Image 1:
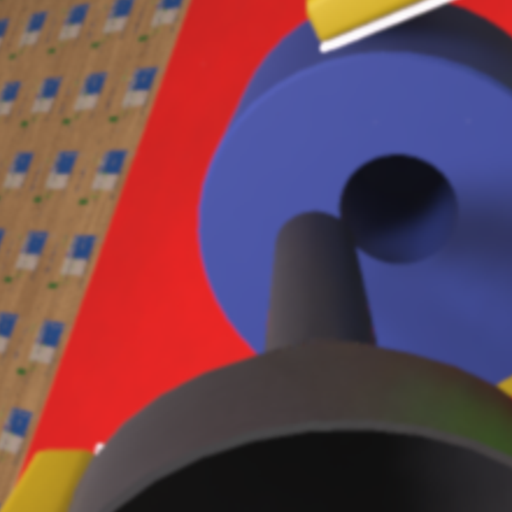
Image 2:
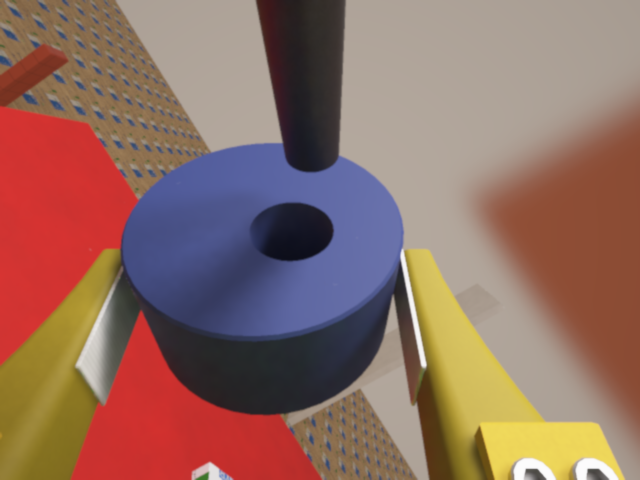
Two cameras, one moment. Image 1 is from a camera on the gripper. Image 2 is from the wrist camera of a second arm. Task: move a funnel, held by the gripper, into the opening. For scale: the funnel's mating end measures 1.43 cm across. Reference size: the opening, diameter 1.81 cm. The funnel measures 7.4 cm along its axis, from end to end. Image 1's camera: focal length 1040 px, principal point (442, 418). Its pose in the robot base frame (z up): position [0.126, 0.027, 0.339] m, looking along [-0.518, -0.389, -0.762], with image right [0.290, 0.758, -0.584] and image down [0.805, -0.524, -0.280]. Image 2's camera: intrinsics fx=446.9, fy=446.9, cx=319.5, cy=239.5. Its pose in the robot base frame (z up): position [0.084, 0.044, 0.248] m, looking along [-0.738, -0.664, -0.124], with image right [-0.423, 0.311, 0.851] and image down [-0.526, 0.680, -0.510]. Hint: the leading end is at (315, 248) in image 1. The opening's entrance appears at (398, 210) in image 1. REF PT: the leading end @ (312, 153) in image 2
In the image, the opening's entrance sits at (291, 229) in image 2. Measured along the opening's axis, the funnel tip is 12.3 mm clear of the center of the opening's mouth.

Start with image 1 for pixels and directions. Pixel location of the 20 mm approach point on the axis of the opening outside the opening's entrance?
(392, 274)

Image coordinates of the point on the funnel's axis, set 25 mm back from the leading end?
(321, 340)

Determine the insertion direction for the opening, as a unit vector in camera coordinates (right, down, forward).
[0.01, -0.59, 0.81]

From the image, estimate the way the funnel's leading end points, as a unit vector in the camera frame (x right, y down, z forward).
[-0.12, -0.58, 0.80]

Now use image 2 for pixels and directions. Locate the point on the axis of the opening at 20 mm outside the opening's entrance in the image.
(287, 151)

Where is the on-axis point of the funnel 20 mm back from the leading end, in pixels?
(305, 66)

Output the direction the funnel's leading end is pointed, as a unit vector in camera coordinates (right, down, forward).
[0.04, 0.61, 0.79]

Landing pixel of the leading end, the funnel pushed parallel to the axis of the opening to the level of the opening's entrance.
(312, 198)

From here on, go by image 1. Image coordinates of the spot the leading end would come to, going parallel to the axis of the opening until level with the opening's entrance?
(324, 211)

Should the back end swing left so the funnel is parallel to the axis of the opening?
yes

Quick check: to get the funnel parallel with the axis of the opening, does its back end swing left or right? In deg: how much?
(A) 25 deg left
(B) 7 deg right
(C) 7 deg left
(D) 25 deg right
C

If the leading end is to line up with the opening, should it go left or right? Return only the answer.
right

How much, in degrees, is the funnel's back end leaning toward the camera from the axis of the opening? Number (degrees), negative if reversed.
1

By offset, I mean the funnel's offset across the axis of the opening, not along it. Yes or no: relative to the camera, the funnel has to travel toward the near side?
Yes

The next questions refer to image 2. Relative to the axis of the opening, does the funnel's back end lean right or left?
left

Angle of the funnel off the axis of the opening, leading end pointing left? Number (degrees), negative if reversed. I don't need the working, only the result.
-3
